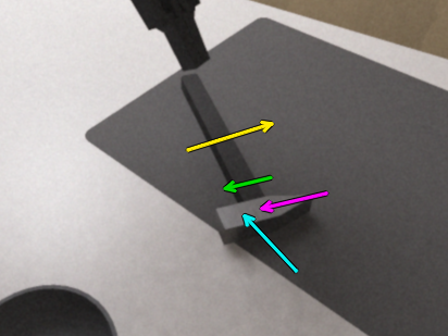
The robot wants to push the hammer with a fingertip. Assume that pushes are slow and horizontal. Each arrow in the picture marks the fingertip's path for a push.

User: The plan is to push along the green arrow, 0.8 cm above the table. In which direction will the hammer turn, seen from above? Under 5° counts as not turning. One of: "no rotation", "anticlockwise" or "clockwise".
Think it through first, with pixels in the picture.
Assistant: The push goes from [270, 177] to [225, 188].
In the picture, it goes mostly left.
The center of mass is at [251, 204].
The push's line passes above the center of mass.
Pushing left, above the center of mass, turns it counterclockwise.
Answer: anticlockwise
